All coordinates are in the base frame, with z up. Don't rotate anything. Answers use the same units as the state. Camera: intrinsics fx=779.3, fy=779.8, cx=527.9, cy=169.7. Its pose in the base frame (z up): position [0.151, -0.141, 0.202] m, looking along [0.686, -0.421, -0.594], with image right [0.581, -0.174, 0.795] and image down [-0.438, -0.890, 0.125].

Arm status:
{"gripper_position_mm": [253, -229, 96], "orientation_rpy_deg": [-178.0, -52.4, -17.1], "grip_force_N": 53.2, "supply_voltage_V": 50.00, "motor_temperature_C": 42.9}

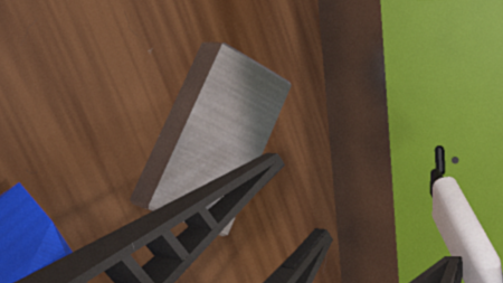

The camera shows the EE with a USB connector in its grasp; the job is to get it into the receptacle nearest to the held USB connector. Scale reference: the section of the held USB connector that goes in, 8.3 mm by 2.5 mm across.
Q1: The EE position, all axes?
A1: [253, -229, 96]
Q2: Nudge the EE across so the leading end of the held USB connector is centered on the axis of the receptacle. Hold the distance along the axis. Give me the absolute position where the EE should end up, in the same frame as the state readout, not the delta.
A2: [252, -229, 95]
